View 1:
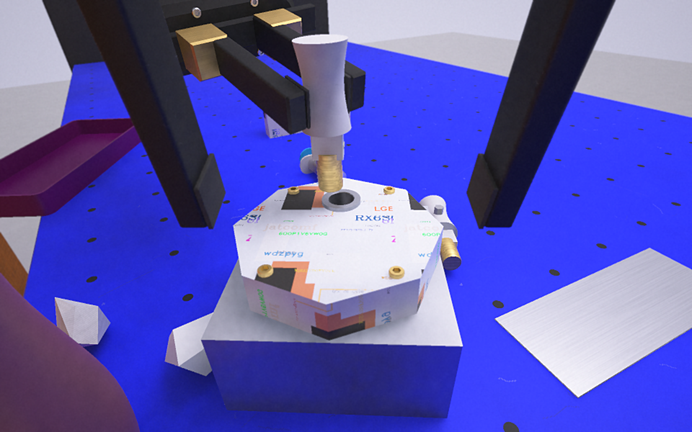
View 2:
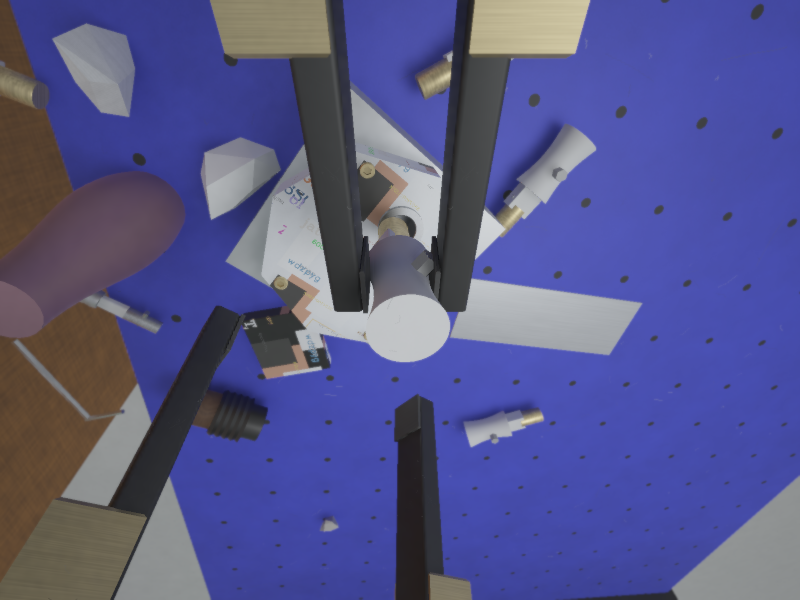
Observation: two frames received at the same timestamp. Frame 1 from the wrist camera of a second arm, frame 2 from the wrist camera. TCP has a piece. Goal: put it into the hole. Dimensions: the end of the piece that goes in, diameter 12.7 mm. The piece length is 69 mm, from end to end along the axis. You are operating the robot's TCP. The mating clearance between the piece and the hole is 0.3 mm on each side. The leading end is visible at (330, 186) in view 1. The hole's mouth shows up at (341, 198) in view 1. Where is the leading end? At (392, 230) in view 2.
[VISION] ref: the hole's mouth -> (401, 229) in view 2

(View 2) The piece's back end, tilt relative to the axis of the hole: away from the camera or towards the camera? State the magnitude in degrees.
0 deg
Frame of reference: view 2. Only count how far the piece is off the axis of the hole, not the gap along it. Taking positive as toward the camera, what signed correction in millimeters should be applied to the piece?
-3.5 mm
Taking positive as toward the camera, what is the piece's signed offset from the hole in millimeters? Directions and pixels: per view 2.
+3.5 mm
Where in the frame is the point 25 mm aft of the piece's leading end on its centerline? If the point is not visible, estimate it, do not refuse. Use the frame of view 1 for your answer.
(327, 140)
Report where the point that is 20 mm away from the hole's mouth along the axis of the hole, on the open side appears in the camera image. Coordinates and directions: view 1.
(339, 163)
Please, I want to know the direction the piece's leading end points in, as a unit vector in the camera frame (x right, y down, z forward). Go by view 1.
[0.04, 0.83, 0.56]
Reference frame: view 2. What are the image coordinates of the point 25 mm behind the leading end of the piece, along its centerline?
(396, 257)
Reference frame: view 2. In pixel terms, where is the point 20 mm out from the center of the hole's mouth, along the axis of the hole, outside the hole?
(405, 248)
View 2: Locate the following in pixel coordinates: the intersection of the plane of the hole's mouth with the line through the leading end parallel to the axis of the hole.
(391, 224)
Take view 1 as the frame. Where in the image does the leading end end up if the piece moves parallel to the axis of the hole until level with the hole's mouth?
(331, 198)
